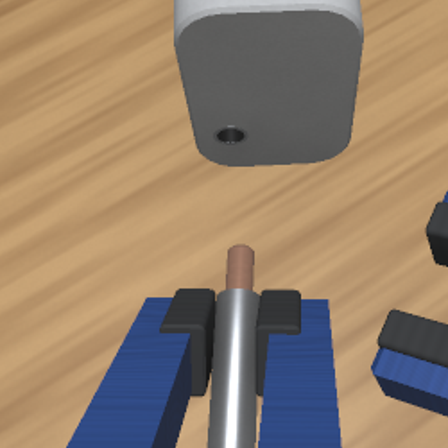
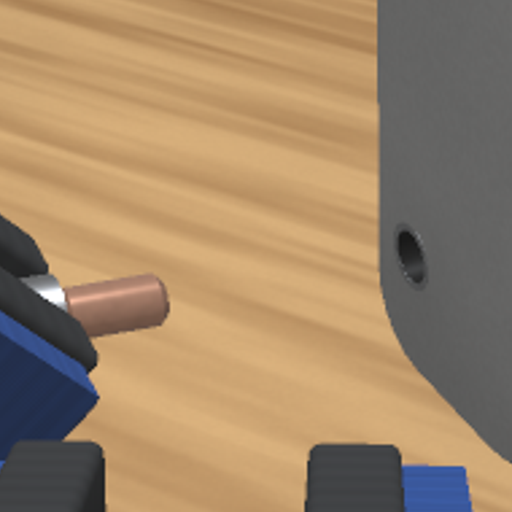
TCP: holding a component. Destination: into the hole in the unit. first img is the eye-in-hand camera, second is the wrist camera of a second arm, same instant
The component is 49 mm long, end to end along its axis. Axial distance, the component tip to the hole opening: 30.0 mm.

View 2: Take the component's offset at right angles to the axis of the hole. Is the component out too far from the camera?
No
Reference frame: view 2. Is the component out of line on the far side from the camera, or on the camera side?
On the camera side, 4.6 mm.
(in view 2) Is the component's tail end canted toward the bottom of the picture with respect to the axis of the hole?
No
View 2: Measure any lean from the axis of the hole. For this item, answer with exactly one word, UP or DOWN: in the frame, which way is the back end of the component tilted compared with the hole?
UP
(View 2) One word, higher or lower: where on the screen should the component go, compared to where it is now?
lower
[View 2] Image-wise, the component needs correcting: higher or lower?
Lower
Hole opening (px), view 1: (230, 135)
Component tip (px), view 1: (241, 248)
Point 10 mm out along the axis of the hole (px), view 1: (232, 175)
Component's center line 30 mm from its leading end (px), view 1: (234, 390)
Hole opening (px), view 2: (411, 256)
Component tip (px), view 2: (163, 298)
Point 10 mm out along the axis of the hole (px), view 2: (330, 281)
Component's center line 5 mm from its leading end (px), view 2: (116, 306)
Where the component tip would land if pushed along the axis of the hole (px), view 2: (418, 222)
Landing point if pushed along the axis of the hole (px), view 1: (236, 122)
